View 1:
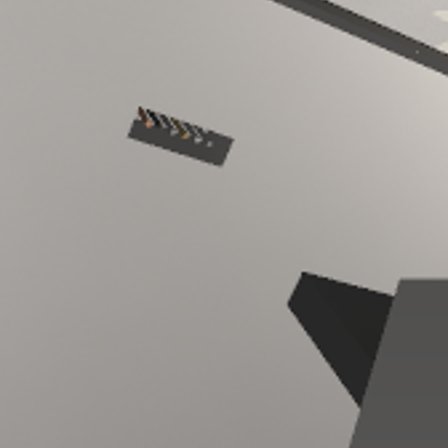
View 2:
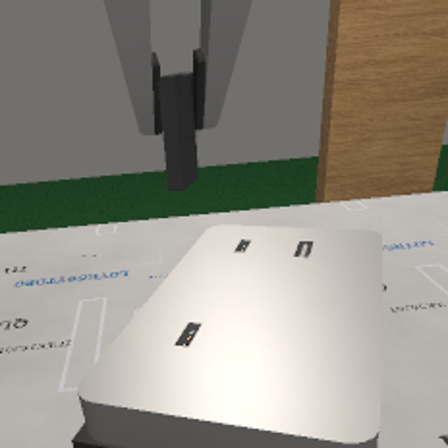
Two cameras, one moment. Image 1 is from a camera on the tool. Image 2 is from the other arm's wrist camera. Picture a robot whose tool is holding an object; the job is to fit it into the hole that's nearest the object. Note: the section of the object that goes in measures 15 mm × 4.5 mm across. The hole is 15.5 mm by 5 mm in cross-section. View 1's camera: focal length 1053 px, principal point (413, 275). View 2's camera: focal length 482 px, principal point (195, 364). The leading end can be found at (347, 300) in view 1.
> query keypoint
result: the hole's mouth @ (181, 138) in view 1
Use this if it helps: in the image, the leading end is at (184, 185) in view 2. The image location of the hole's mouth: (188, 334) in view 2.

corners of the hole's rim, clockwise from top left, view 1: (139, 106), (234, 138), (221, 167), (126, 137)
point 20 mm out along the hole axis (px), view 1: (217, 191)
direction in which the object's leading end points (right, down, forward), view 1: [-0.43, -0.46, 0.77]
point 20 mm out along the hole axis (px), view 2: (184, 281)
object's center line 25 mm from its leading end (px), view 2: (176, 90)
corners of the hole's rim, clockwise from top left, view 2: (188, 322), (202, 323), (188, 346), (174, 345)
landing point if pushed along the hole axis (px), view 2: (194, 321)
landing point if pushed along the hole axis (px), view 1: (234, 151)
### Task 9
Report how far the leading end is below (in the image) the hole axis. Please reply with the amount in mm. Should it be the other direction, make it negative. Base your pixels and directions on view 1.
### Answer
4
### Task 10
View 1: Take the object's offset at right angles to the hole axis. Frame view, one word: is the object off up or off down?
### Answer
down
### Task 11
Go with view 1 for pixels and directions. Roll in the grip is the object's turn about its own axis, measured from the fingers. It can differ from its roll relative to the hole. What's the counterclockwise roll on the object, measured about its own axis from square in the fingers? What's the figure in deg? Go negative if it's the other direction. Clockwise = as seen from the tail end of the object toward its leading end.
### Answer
-29
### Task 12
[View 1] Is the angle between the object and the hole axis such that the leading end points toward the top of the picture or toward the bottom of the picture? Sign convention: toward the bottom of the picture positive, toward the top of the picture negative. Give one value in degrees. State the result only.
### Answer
0
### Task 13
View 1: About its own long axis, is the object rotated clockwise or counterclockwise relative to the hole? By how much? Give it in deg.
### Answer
0 degrees
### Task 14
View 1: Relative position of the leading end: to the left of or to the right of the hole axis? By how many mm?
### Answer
right, 8 mm
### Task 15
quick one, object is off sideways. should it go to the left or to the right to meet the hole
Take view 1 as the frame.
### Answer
to the left
